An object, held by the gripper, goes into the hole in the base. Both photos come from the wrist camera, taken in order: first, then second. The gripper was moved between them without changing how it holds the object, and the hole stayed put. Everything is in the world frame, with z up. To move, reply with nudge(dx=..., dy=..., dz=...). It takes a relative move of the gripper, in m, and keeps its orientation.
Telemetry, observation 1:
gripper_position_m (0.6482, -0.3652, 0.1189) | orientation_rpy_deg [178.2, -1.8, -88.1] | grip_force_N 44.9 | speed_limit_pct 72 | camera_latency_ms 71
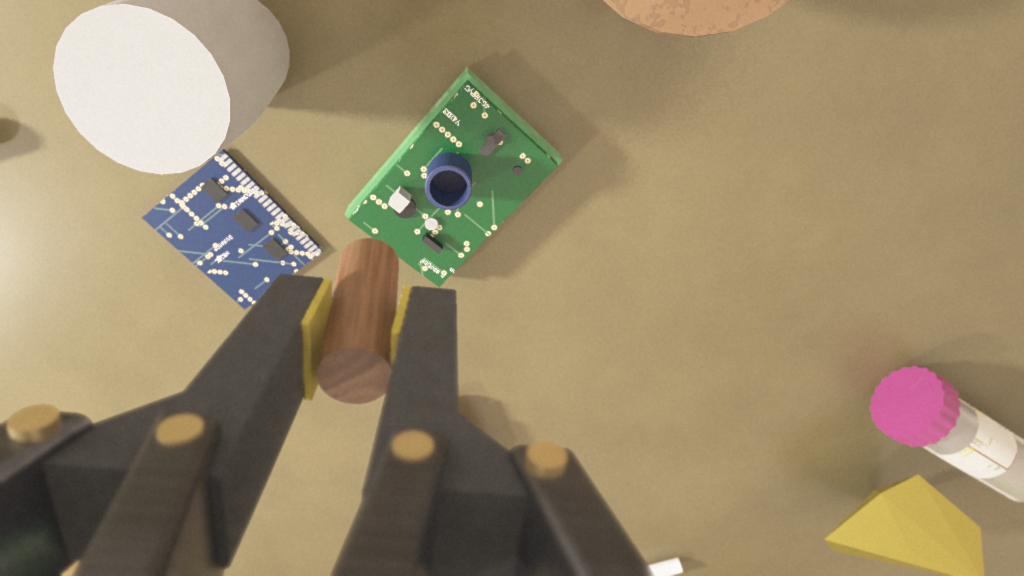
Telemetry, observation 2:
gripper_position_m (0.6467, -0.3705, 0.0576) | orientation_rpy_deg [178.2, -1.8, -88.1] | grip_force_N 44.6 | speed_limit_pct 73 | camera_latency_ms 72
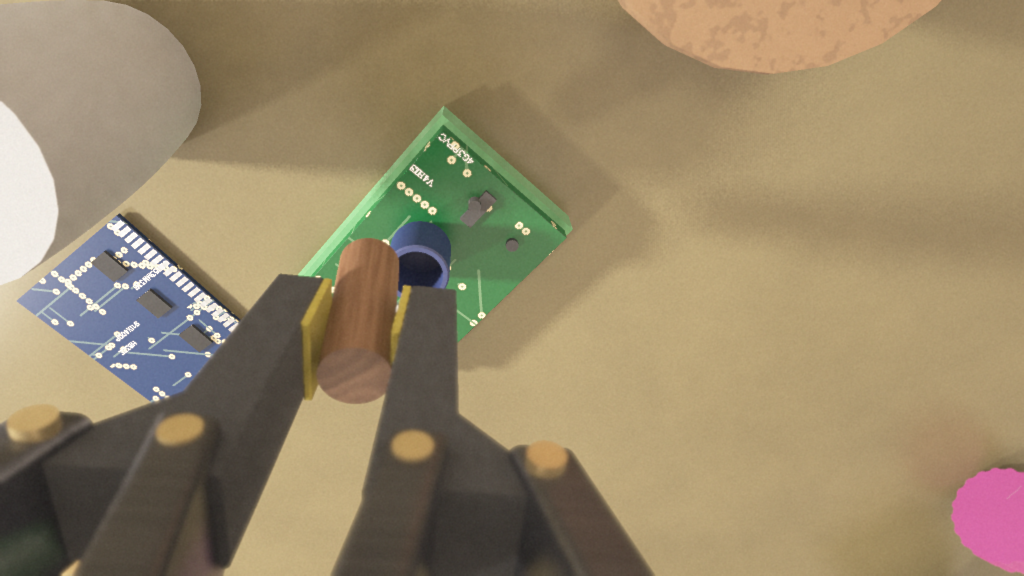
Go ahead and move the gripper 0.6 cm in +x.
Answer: nudge(dx=0.0060, dy=0.0000, dz=0.0000)

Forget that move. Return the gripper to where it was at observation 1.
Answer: nudge(dx=0.0015, dy=0.0053, dz=0.0613)
